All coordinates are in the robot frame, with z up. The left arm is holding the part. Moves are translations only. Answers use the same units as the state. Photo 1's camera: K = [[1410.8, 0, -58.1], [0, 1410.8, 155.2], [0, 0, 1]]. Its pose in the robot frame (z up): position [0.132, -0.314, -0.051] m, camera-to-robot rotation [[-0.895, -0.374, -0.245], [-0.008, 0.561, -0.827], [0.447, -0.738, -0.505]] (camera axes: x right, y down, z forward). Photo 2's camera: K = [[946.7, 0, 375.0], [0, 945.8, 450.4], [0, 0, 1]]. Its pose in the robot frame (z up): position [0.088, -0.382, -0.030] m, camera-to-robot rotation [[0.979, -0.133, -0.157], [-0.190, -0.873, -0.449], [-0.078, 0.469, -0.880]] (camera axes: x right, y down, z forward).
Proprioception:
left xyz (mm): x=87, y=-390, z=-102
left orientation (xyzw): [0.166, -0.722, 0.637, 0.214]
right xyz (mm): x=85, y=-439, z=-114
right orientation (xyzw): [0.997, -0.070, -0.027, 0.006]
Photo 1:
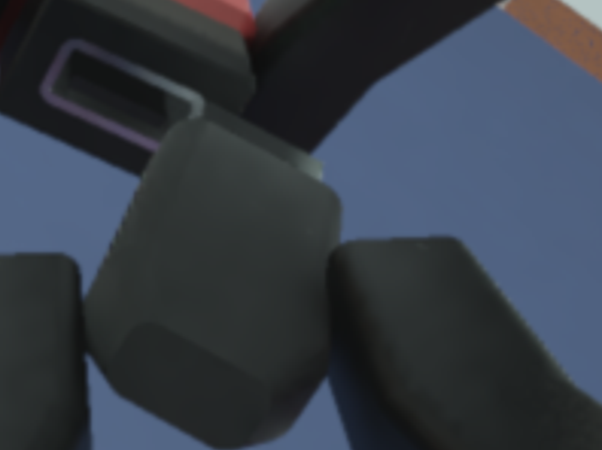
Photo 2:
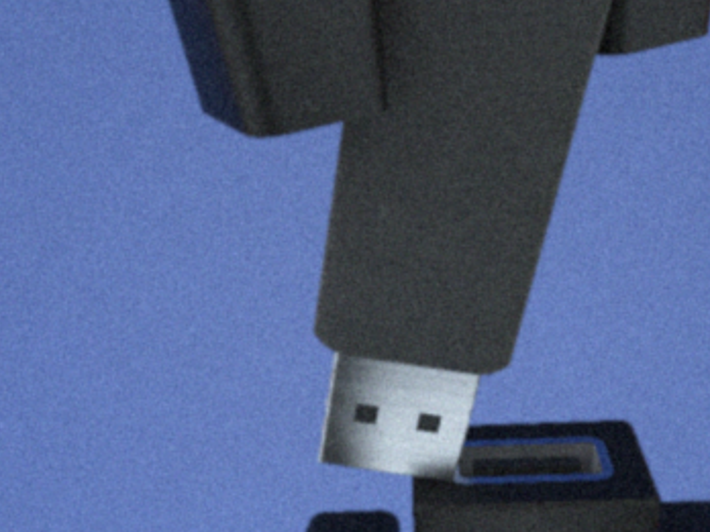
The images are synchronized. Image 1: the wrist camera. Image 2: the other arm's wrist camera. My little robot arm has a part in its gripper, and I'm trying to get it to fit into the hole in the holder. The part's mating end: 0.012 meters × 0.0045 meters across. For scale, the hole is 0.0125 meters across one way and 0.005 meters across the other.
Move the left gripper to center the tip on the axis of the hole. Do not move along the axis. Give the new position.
x=100, y=-392, z=-104
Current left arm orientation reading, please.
[0.166, -0.722, 0.637, 0.214]
